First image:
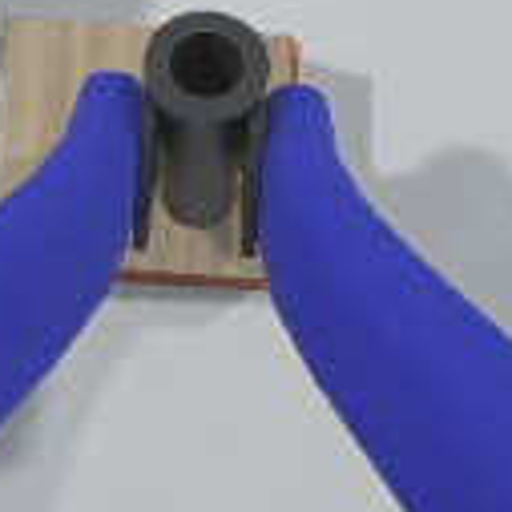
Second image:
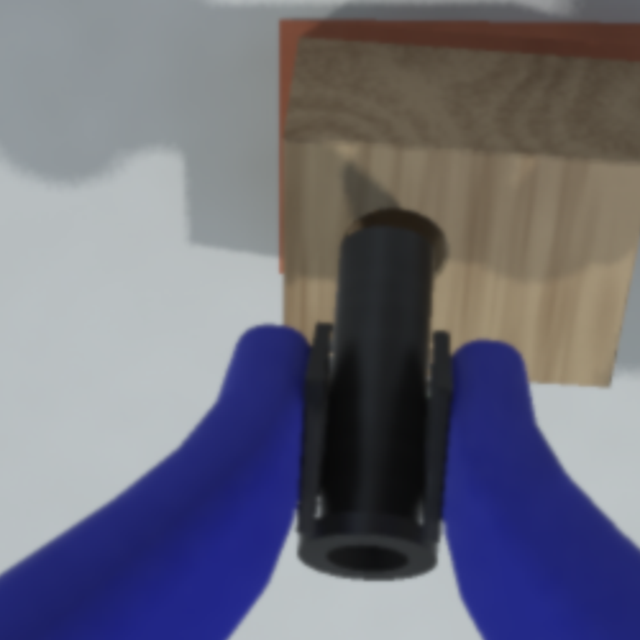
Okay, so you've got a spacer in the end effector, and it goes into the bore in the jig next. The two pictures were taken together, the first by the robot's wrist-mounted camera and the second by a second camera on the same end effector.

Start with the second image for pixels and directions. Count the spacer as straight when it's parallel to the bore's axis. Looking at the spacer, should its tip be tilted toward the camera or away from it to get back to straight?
away
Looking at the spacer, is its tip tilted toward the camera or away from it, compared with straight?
toward
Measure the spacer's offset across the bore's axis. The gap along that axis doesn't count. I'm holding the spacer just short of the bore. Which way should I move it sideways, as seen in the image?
Right.
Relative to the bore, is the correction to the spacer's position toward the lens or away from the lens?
Away from the lens
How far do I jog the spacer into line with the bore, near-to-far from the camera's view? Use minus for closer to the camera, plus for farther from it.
+3 mm
